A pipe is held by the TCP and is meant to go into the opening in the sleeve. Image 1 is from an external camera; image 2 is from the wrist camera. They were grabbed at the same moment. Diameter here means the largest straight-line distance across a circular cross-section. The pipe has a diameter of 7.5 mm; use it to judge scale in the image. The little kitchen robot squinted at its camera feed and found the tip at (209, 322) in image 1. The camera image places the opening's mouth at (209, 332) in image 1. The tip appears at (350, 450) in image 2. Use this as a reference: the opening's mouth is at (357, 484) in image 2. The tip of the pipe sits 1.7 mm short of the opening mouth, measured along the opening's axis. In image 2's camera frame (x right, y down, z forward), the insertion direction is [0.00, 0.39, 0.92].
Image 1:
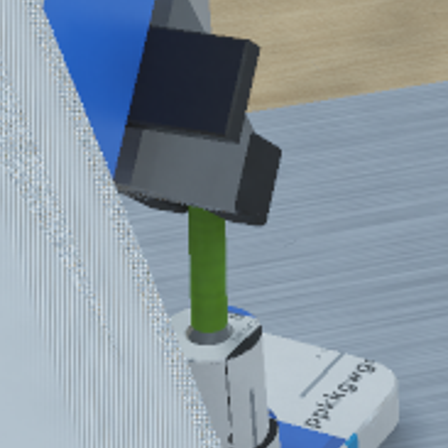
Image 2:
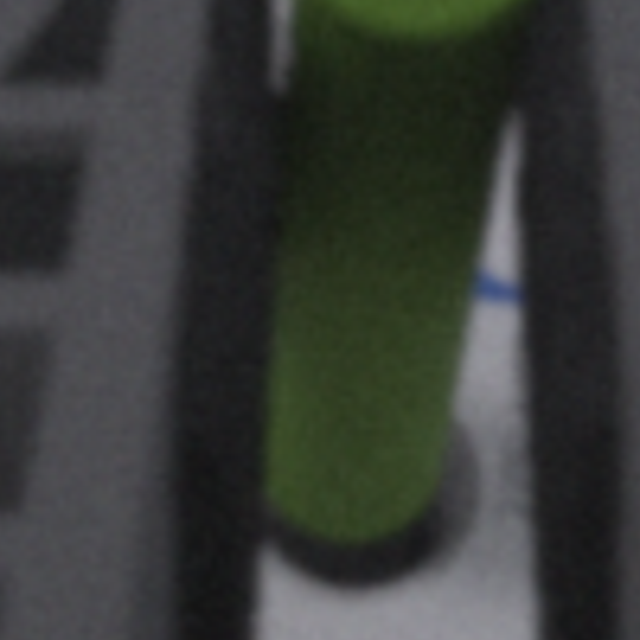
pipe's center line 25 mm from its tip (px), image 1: (206, 219)
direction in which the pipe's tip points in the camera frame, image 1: [-0.04, 0.88, 0.48]
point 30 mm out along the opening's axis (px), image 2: (349, 212)
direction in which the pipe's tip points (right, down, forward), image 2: [-0.05, 0.39, 0.92]
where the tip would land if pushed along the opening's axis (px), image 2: (350, 464)
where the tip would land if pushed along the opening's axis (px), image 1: (209, 329)
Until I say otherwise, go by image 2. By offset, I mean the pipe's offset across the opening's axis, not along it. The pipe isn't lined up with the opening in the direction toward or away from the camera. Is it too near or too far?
Too far
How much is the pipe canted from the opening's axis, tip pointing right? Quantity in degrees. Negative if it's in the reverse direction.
-3
